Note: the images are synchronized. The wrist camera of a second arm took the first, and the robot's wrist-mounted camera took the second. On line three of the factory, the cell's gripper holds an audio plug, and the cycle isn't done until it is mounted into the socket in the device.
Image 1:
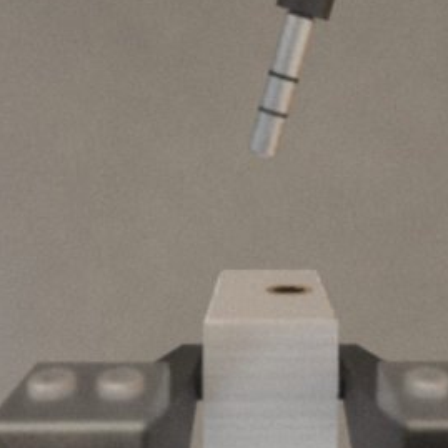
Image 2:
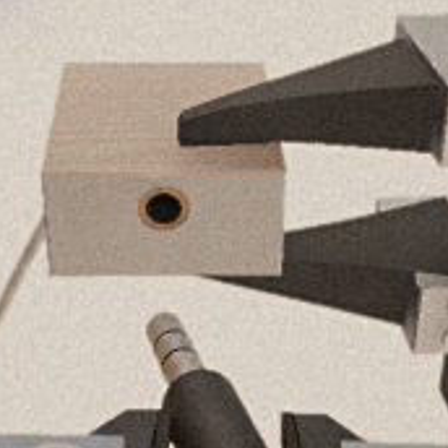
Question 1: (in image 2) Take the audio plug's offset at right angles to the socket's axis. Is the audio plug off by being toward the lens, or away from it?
Away from the lens, 6.2 mm.
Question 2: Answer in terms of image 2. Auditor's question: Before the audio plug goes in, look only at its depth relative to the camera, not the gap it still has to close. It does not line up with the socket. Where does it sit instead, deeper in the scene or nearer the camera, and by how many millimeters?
Deeper in the scene, 6.2 mm
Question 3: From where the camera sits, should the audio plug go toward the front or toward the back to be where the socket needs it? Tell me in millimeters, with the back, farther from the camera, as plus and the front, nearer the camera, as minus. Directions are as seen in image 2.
-6.2 mm
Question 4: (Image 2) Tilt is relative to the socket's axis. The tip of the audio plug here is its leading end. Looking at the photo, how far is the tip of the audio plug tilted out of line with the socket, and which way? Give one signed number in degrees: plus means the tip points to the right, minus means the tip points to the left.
-10°
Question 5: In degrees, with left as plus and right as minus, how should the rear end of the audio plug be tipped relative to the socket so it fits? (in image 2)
+10°
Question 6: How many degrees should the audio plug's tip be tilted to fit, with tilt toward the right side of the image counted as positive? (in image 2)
10°
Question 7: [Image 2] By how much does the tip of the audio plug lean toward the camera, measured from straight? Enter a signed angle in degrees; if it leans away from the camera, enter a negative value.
-16°
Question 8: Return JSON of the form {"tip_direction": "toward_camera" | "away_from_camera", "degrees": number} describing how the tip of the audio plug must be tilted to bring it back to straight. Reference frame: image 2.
{"tip_direction": "toward_camera", "degrees": 16}
